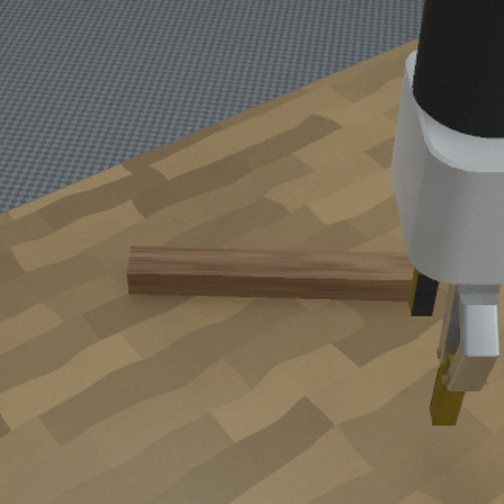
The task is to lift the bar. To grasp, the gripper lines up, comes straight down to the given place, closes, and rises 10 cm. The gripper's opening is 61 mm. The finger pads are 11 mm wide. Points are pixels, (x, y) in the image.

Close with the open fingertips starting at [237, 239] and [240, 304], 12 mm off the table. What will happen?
It's held firmly, and lifts cleanly.
